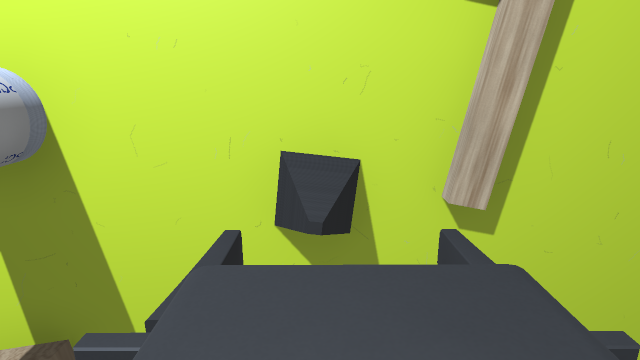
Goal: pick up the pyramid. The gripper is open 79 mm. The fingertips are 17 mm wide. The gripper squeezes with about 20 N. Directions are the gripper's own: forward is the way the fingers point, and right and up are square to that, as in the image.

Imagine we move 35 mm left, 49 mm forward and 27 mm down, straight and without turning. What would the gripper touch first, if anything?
Nothing

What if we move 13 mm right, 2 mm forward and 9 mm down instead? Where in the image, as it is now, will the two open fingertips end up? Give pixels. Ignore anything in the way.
(275, 265) and (465, 264)

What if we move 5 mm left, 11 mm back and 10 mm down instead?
(225, 286) and (432, 285)

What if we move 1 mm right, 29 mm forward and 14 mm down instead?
(258, 248) and (420, 247)

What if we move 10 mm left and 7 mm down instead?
(219, 263) and (413, 262)

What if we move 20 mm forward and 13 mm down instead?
(252, 254) and (423, 254)

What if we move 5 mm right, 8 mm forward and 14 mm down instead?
(259, 270) and (440, 269)

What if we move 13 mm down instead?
(244, 277) and (435, 276)
